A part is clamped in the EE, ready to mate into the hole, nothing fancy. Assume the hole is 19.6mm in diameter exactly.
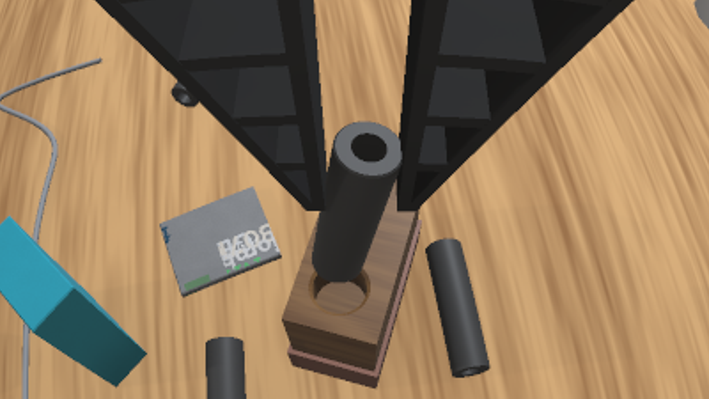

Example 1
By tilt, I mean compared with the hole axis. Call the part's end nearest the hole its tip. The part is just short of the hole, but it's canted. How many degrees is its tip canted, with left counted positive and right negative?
+9°
